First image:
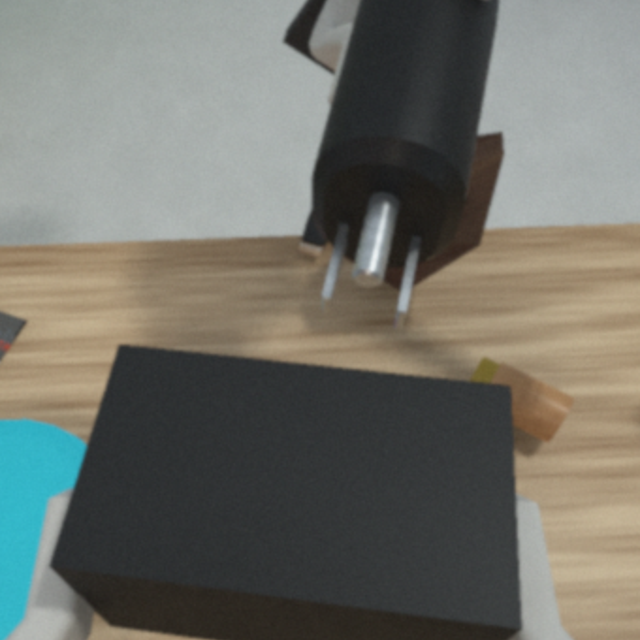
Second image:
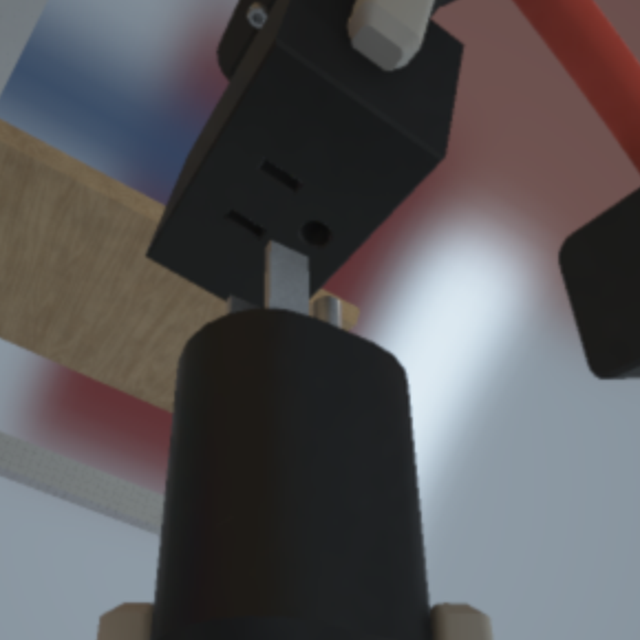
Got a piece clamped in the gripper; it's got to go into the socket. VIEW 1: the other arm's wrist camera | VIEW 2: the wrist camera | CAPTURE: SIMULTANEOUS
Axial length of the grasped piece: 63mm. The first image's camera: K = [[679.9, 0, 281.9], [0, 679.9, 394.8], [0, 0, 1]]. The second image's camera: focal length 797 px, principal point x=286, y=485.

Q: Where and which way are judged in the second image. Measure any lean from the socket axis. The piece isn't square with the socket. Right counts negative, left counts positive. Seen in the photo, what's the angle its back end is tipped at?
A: -11°

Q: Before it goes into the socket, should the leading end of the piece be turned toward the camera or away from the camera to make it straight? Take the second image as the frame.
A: toward

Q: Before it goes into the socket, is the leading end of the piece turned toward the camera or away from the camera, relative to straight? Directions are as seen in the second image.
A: away

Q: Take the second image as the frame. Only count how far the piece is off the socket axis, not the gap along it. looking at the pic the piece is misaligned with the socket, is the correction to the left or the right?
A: to the left

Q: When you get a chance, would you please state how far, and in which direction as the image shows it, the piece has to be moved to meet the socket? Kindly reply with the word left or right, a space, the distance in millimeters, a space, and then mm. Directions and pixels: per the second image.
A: left 4.6 mm

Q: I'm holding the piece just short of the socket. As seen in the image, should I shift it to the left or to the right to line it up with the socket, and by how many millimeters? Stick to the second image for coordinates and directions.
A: To the left, 4.6 mm

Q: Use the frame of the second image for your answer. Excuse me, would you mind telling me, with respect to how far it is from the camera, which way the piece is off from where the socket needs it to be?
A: Too near the camera

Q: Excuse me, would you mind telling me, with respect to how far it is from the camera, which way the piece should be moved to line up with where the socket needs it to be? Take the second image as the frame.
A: Farther from the camera

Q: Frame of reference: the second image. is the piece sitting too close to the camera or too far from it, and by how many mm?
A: too close to the camera, 4.9 mm
